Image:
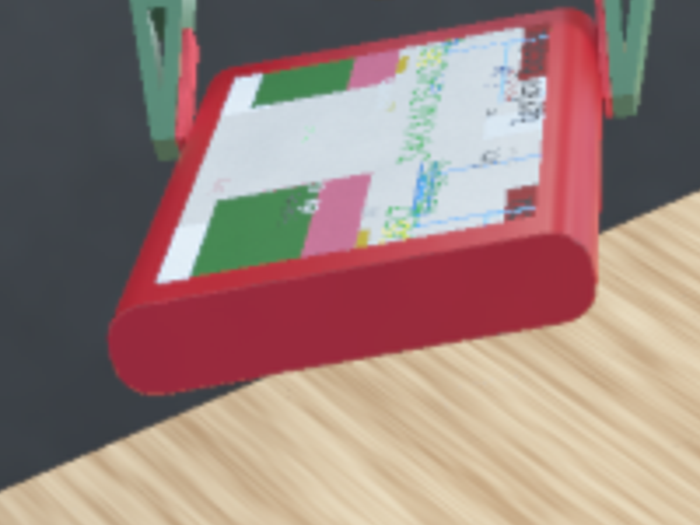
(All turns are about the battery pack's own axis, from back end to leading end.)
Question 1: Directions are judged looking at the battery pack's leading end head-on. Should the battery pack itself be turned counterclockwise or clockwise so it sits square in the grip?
clockwise
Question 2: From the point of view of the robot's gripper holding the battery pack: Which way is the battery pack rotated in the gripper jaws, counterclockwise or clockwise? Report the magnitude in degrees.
clockwise, 6°
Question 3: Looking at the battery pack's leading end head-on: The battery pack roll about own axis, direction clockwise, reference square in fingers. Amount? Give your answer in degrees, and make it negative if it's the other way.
-6
